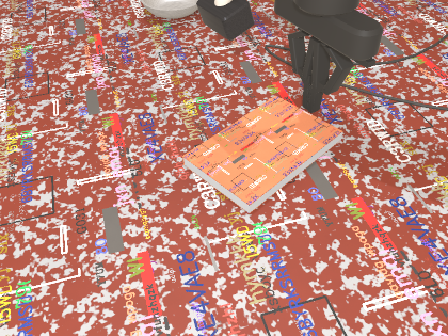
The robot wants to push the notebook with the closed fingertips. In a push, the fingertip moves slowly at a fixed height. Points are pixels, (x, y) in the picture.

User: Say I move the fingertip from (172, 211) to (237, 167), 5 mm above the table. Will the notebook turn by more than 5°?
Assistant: No.
